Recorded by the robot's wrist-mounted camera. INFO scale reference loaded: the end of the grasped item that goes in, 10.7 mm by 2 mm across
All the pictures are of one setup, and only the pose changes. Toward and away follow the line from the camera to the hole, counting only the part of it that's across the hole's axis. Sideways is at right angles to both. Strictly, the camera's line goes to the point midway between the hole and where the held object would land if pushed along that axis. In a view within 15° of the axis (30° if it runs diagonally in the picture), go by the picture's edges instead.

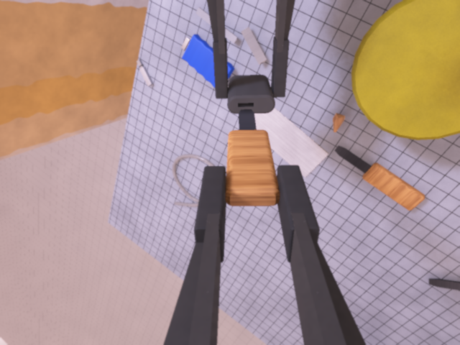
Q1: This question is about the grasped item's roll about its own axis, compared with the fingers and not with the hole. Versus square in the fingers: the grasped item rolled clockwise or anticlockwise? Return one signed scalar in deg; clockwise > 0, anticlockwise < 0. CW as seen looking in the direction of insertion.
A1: 0
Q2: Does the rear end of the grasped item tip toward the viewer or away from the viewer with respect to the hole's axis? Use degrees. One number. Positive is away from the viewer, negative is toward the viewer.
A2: 0
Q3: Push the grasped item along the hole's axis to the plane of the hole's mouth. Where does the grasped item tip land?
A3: (245, 104)
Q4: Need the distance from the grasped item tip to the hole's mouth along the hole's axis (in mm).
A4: 10 mm

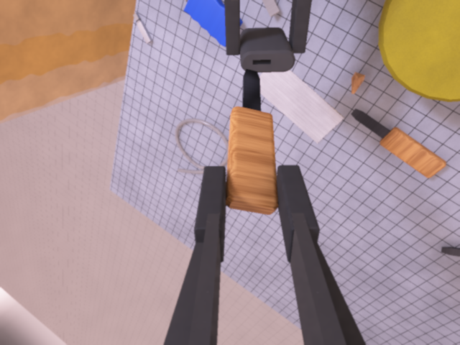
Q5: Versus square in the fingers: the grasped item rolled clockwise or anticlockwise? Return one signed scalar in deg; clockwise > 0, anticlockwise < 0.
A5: 16
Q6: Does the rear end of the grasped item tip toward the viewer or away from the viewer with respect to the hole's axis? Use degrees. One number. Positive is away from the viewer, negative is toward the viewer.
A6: 12
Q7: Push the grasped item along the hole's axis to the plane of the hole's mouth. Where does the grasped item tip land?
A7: (251, 68)
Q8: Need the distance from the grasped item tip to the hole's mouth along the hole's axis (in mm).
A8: 4 mm

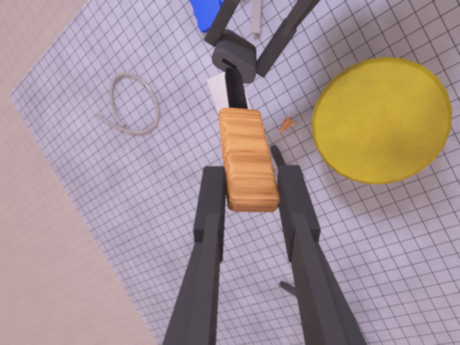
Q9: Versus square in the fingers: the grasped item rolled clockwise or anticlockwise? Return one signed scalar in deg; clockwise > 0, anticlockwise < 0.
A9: 12
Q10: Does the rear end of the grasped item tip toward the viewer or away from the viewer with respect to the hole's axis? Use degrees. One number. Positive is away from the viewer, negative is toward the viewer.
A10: 12
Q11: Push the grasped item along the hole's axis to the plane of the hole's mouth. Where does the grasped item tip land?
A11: (234, 55)
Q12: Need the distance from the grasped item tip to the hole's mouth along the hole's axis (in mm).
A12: 27 mm

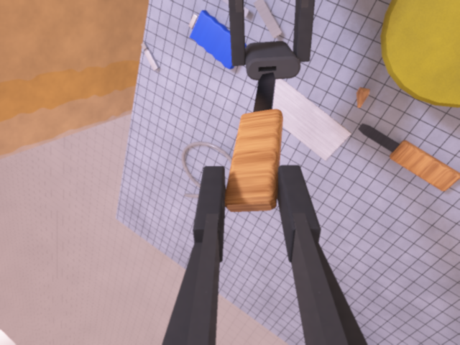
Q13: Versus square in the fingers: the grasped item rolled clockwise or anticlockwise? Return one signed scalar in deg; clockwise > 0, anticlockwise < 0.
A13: -16
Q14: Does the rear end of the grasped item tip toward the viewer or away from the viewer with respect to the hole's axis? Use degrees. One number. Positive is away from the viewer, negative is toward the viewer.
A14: 13
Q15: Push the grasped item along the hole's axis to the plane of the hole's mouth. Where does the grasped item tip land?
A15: (267, 72)
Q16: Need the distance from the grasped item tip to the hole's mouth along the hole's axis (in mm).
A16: 3 mm

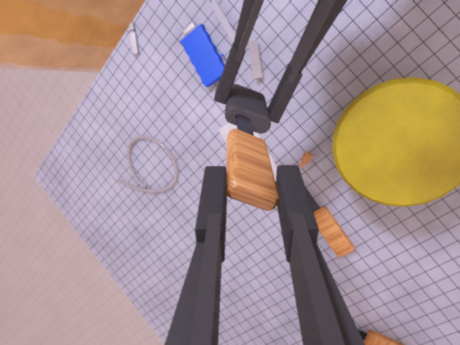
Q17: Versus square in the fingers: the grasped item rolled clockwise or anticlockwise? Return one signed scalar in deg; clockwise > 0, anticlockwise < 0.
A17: 24
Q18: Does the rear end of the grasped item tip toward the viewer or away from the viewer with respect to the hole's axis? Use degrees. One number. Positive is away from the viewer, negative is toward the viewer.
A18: -3
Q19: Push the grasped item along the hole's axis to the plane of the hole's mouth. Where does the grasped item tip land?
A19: (243, 114)
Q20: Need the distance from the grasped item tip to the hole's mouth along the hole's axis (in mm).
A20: 3 mm
